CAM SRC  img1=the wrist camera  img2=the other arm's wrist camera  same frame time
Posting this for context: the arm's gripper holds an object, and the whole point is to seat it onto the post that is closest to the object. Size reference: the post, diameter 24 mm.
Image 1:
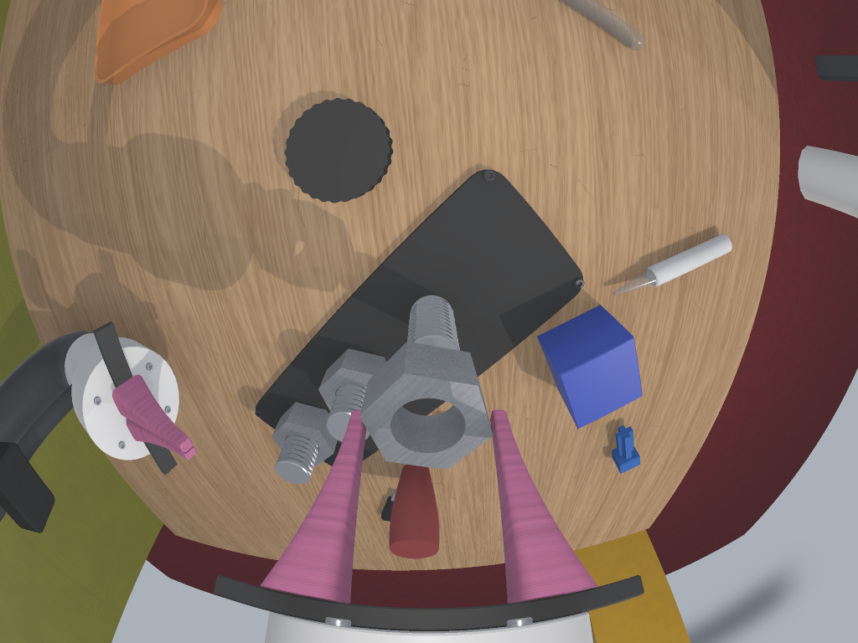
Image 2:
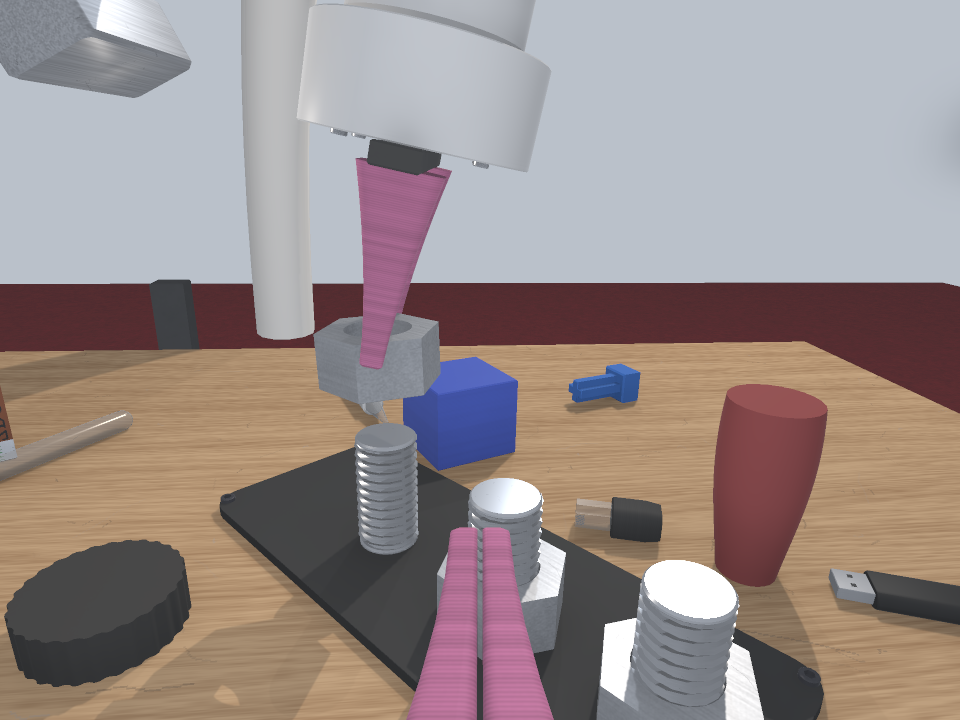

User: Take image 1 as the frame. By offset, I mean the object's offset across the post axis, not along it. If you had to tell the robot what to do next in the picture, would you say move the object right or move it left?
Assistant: I'd say move it right.
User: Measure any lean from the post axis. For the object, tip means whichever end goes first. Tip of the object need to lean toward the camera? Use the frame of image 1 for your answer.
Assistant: Yes
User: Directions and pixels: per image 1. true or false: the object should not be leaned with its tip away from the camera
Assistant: true
